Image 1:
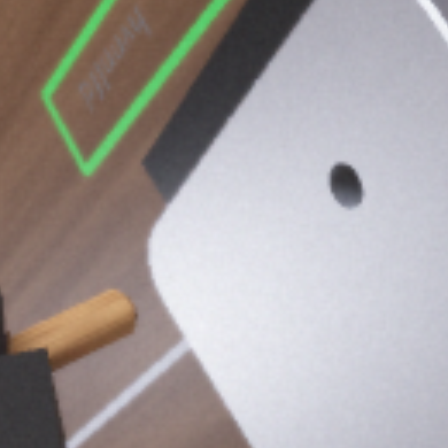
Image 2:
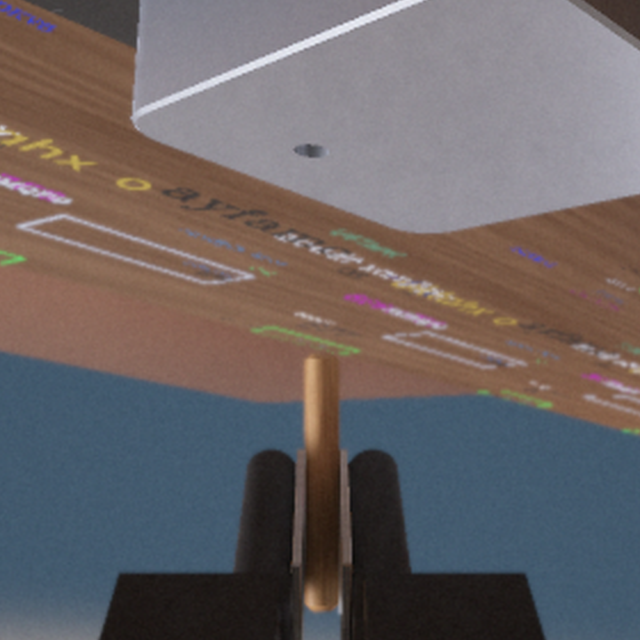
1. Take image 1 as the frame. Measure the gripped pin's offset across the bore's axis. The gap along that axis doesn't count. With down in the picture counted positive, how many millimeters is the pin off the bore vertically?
3.2 mm

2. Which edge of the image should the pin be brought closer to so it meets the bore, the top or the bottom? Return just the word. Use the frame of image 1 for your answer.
top

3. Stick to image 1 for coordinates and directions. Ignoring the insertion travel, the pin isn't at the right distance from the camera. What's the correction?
Bring it closer to the camera.

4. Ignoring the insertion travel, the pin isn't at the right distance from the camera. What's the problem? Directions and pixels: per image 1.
It's too far from the camera.
